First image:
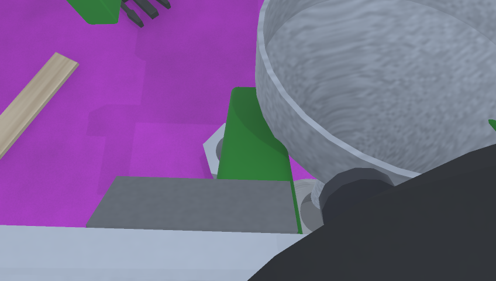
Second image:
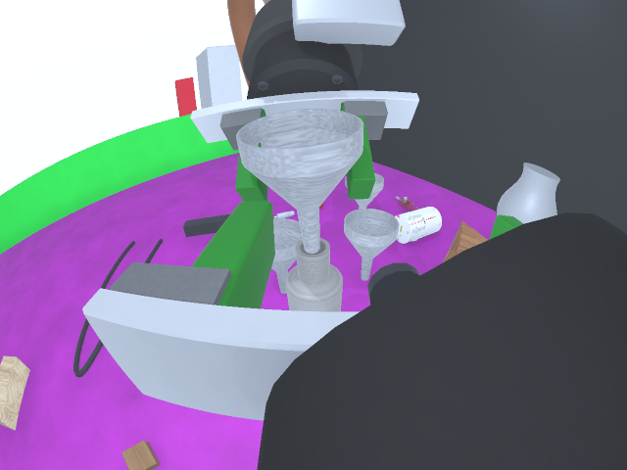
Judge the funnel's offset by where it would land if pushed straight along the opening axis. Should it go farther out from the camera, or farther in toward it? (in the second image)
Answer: Farther out from the camera, 4.0 mm.
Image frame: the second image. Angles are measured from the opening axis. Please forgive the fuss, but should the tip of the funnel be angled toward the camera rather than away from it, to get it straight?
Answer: Yes
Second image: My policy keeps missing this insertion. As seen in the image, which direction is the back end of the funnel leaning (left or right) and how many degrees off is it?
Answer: Left, 3 degrees
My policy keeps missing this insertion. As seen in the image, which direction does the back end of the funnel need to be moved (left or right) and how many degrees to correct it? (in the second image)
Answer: Right, 3 degrees
